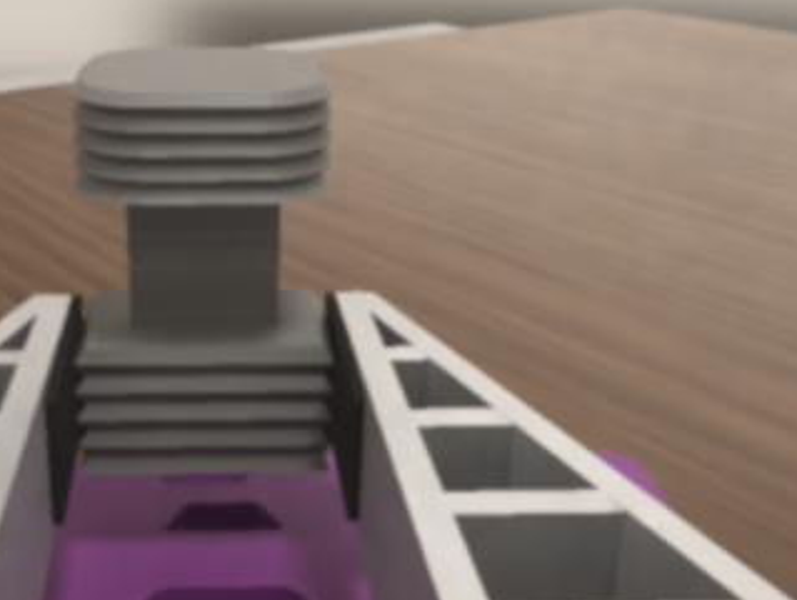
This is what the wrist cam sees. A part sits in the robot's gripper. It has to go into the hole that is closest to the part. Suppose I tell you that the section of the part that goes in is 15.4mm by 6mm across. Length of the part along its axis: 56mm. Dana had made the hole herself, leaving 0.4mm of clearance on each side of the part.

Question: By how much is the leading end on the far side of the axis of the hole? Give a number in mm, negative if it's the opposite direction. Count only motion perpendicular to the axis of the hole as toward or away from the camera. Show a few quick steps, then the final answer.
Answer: Leading end at (205, 476), hole at (222, 516)
Gap along the axis ≈ 6.1 mm
Pushed straight in, it lands at (205, 514)
Its miss has a component of 2.2 px further from the camera
Scale that way ≈ 3.89 px/mm
Offset = 2.2 / 3.89 = 0.6 mm
So: 0.6
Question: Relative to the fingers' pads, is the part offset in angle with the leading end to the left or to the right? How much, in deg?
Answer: 0°
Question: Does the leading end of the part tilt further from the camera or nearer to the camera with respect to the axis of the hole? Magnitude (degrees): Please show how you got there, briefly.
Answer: Leading end at (205, 476)
50 mm back along its center line: (202, 118)
If it were straight, that would be at (201, 118)
The difference has a component of 0.0 px nearer to the camera
At about 1.94 px/mm, that's 0.0 / 1.94 = 0.0 mm
Its tail end leans asin(0.0 / 50) = 0° that way
So: 0°
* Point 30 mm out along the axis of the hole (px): (222, 318)
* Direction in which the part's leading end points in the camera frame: [0.00, 0.92, 0.40]
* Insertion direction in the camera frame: [0.00, 0.92, 0.40]
